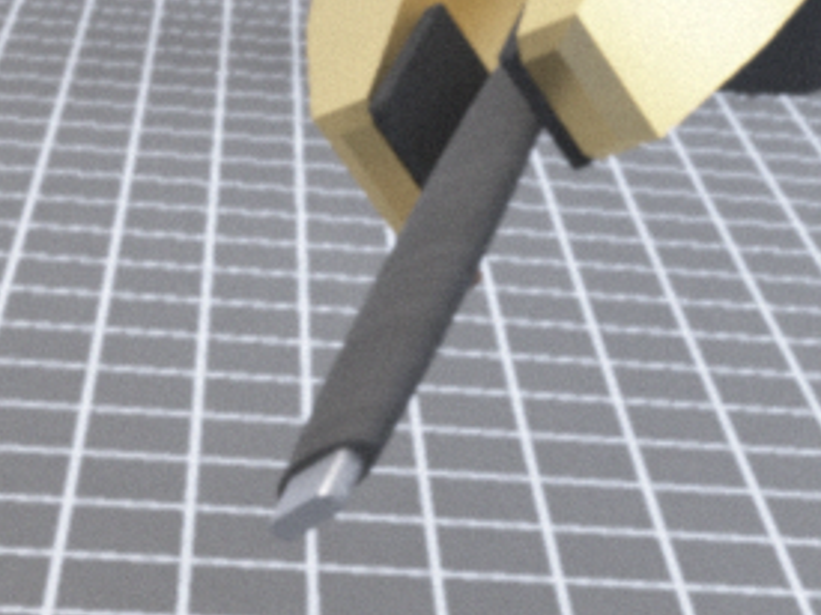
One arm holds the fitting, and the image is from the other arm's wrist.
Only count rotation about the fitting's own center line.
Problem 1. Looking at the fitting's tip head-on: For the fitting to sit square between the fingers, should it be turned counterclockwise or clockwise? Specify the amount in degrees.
Clockwise, 11°
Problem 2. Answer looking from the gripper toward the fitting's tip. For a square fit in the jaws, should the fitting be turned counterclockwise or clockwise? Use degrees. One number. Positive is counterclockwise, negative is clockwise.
11
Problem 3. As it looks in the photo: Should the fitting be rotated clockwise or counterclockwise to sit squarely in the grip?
Clockwise
